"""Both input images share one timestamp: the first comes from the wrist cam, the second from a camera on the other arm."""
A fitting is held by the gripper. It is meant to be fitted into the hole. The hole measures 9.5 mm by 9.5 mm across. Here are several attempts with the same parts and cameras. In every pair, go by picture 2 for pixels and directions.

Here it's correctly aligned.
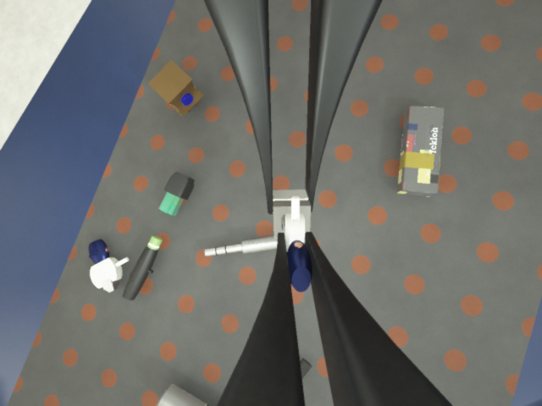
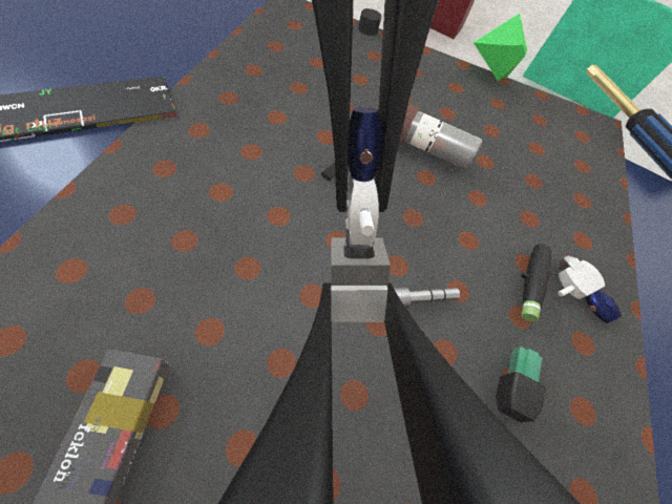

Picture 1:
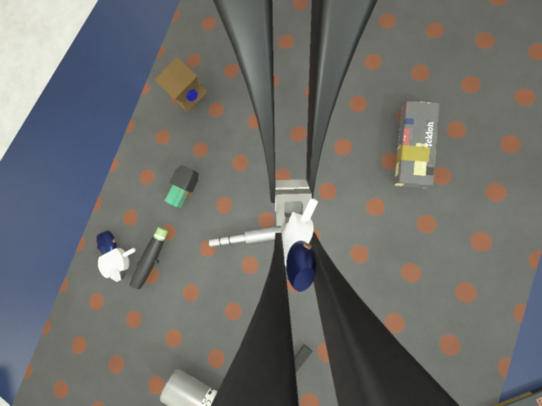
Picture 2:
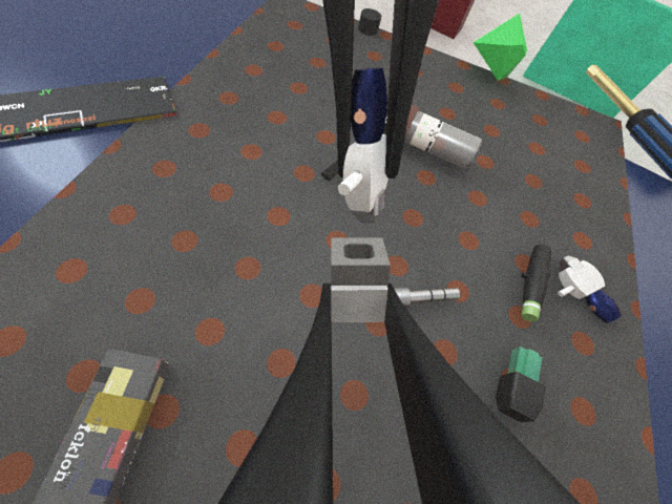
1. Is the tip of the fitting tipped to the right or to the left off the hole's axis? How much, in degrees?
2.8° right
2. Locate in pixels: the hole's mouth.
(358, 250)

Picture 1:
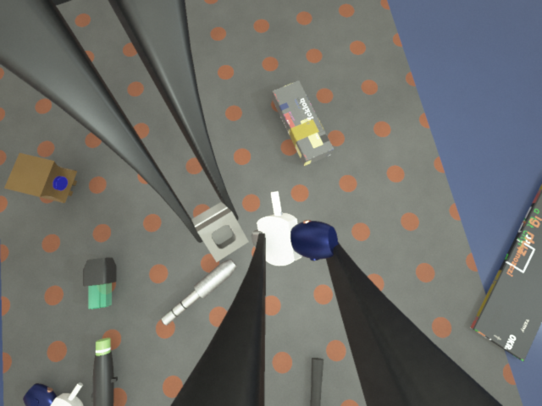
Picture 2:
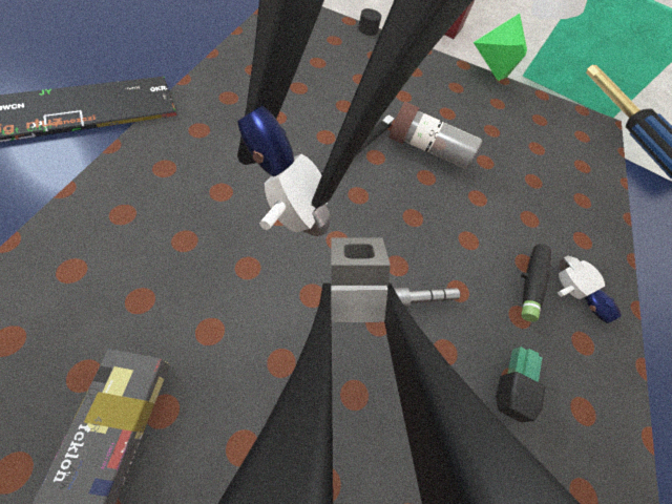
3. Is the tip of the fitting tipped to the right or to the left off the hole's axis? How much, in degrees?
28.0° right
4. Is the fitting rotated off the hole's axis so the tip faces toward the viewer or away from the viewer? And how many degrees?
1.4° away
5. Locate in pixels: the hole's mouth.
(358, 250)
